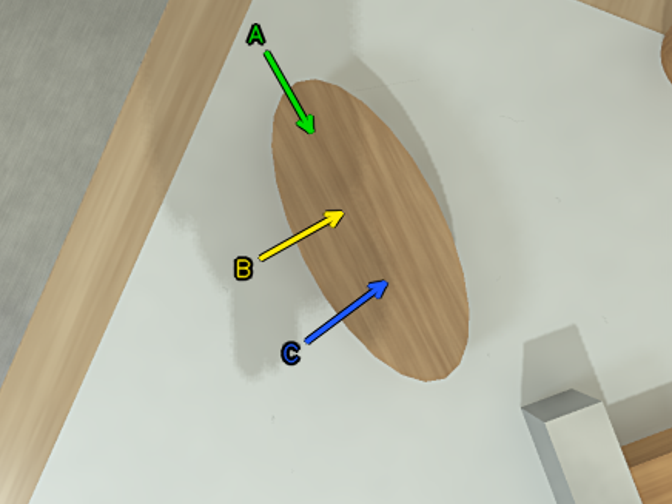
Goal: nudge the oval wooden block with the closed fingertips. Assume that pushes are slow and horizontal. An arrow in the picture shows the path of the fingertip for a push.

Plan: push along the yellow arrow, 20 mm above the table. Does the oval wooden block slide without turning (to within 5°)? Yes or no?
No
